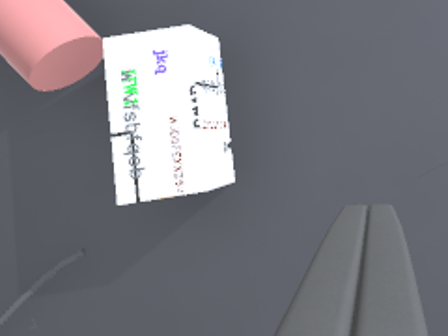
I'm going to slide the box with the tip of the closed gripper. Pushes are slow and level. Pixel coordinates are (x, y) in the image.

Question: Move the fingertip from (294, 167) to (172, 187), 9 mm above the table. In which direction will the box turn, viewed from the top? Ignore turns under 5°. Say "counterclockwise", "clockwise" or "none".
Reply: clockwise
